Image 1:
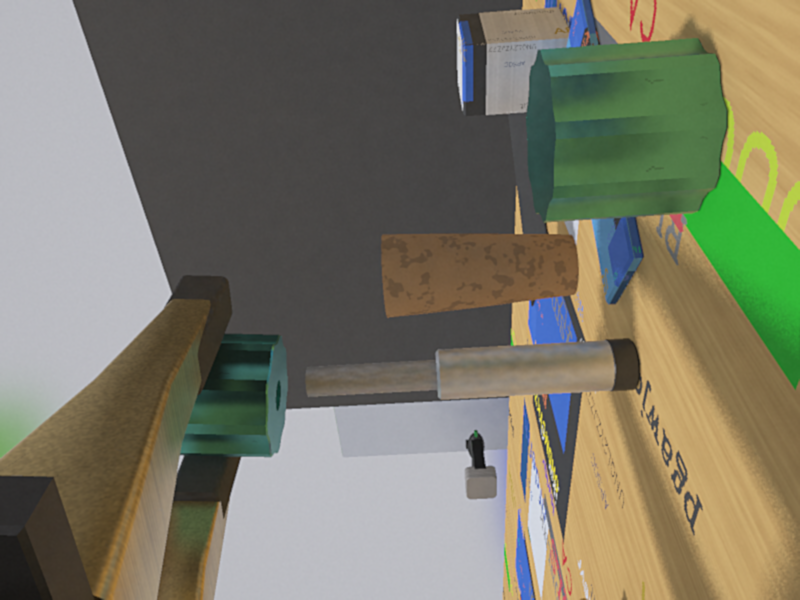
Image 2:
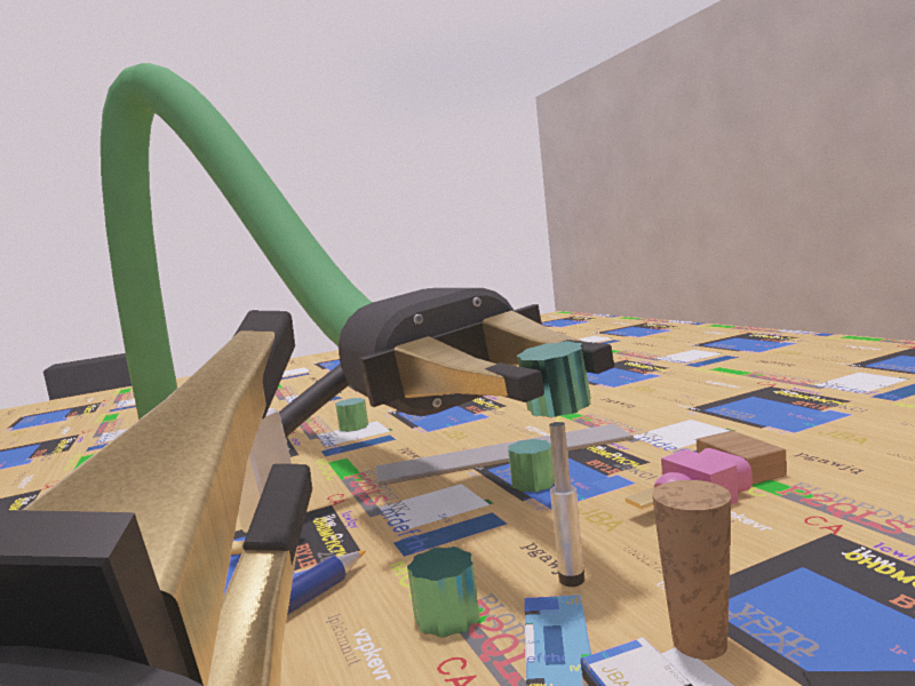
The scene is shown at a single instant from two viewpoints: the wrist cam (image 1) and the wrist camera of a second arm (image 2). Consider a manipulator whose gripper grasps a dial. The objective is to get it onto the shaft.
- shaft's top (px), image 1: (308, 381)
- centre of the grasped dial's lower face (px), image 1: (278, 395)
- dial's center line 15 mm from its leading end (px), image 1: (207, 393)
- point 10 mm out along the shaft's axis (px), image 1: (261, 384)
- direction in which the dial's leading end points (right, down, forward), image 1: [1.00, 0.03, 0.01]
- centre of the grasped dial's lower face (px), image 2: (559, 405)
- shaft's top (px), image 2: (557, 424)
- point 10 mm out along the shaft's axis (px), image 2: (554, 399)
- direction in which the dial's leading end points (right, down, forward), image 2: [0.20, 0.96, 0.21]
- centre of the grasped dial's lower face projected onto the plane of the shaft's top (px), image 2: (561, 422)
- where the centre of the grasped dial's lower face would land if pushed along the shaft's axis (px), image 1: (309, 393)

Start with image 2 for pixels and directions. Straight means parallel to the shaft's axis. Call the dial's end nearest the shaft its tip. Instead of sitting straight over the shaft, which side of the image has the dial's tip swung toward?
Right

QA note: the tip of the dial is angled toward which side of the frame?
Right

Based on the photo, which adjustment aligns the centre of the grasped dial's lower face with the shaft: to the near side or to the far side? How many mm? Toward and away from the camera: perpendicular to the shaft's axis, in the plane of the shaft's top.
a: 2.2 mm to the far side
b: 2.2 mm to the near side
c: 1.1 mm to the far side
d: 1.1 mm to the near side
b

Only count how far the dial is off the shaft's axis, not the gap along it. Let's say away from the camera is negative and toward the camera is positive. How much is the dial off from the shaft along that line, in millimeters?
-2.2 mm

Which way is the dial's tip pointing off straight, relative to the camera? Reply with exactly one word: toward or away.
away

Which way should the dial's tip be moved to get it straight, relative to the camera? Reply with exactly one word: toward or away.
toward

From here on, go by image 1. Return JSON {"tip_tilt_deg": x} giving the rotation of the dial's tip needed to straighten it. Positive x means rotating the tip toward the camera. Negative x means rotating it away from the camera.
{"tip_tilt_deg": 4}

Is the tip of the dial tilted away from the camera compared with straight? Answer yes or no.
yes

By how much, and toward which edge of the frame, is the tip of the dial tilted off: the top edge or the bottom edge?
4° toward the bottom edge

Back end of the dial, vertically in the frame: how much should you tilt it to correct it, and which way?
4°, down
